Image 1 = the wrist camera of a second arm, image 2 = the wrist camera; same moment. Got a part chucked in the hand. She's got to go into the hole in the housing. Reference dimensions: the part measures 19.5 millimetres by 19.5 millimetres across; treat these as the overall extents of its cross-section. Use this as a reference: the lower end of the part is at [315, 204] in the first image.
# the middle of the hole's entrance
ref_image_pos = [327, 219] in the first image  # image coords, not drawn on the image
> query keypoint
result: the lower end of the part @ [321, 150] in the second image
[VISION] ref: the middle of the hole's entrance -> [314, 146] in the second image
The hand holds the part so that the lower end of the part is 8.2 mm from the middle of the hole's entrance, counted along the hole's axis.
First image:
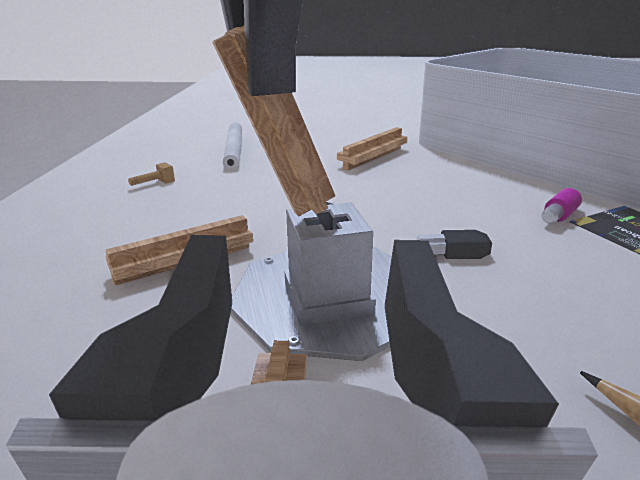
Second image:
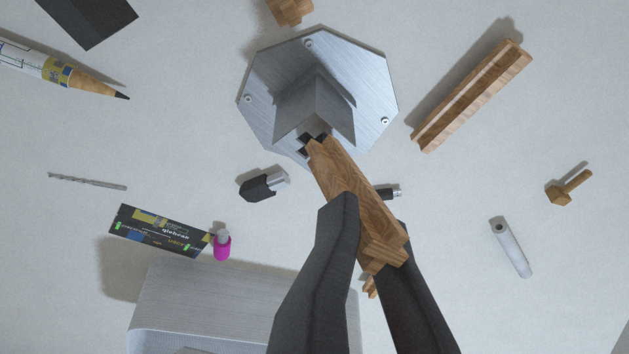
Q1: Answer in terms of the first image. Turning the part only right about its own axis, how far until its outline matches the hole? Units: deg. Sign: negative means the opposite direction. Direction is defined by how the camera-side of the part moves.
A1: -7
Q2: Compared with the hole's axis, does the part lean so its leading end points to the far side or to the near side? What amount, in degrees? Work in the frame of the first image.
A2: Far side, 5°
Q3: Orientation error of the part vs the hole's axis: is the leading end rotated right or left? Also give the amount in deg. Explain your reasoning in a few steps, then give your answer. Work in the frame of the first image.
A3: Leading end at [315, 204]
50 mm back along its center line: [269, 103]
If it were straight, that would be at [313, 92]
The difference has a component of 44.2 px left
At about 2.47 px/mm, that's 44.2 / 2.47 = 17.9 mm
Its rear end leans asin(17.9 / 50) = 21° that way, so its leading end points right
=> Right, 21°
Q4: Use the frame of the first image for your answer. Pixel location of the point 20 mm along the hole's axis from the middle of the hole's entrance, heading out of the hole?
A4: [327, 178]
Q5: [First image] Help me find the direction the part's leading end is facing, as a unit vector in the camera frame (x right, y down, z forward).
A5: [0.37, 0.78, 0.50]
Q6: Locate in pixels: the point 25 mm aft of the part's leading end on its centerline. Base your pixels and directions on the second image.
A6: [337, 175]
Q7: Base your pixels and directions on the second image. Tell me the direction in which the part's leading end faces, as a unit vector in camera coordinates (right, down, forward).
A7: [-0.27, -0.52, 0.81]
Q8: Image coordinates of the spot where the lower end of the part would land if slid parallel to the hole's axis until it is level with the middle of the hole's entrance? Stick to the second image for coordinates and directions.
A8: [321, 140]
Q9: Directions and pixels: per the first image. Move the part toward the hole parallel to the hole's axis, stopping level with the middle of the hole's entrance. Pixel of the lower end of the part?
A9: [315, 221]
